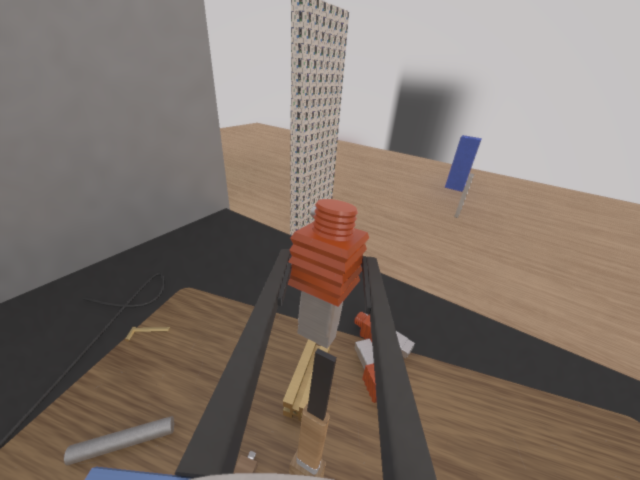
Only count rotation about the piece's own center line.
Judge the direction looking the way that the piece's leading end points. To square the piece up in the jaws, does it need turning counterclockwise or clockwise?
Counterclockwise

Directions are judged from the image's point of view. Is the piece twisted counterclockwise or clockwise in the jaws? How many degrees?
25° clockwise
